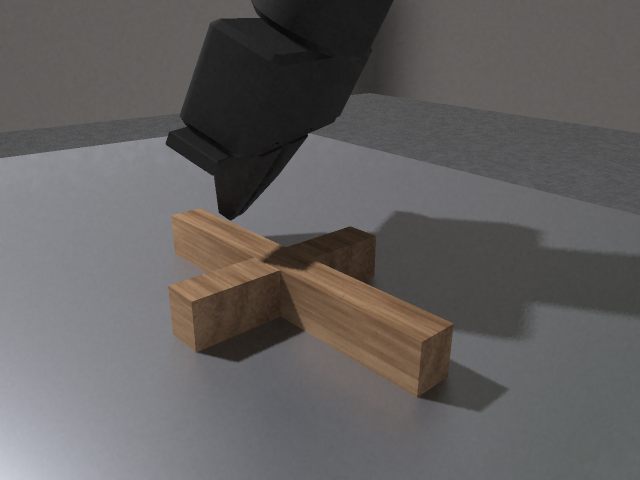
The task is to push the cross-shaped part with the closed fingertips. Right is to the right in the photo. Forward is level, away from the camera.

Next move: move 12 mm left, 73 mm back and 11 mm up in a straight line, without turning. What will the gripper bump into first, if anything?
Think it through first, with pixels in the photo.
Path of the gripper's tip: (230, 213) to (164, 253)
Height above the table: 14 mm to 24 mm
After 9 mm, a finger hits the cross-shaped part at (212, 214).
Answer: The cross-shaped part
